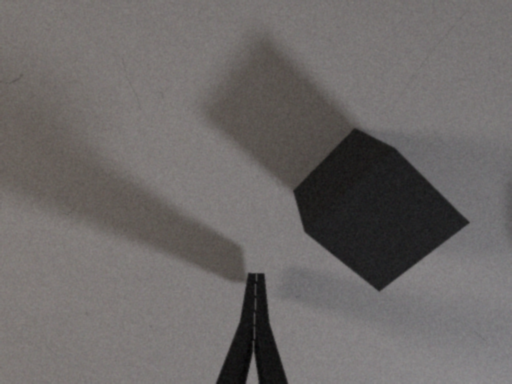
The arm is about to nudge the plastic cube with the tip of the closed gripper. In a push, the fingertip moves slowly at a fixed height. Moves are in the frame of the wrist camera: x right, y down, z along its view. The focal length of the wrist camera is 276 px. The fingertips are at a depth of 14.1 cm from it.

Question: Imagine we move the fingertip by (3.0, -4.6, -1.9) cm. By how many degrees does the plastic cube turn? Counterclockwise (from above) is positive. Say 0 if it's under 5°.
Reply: -26

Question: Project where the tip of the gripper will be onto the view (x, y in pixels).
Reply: (323, 199)

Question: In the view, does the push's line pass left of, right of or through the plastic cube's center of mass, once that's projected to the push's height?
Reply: Left of it

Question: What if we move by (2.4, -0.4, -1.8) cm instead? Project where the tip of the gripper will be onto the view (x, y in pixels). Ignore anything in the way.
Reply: (308, 293)
